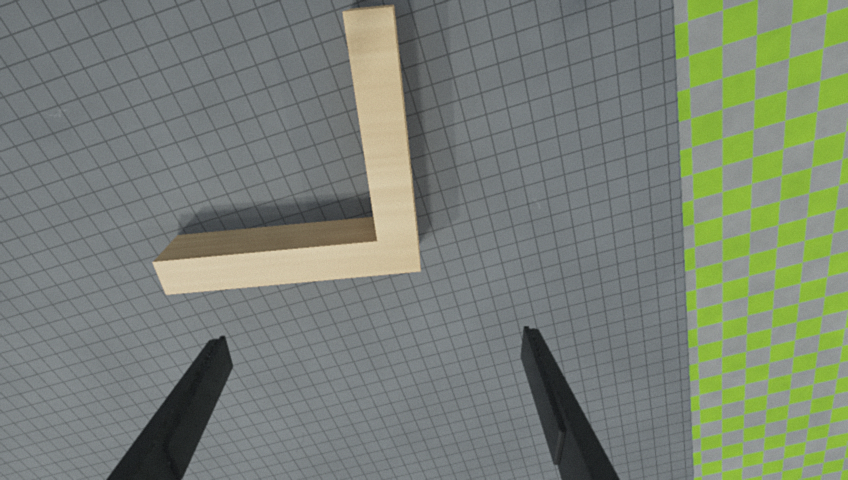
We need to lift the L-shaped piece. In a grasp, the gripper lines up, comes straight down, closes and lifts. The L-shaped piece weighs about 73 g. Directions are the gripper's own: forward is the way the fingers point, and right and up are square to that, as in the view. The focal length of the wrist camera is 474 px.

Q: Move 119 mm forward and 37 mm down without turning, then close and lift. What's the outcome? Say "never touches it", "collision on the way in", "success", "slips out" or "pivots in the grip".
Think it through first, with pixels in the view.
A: Open fingertips: (321, 248) and (465, 244)
Their height above the table: 16 mm
Way in: a finger hits the L-shaped piece at (316, 269).
Answer: collision on the way in

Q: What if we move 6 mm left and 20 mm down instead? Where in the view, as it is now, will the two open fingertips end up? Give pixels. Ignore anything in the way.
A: (223, 407) and (494, 397)

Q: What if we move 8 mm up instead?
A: (223, 326) and (524, 317)

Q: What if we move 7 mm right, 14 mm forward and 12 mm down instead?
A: (277, 348) and (530, 340)

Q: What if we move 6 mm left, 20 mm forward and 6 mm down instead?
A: (235, 320) and (486, 312)
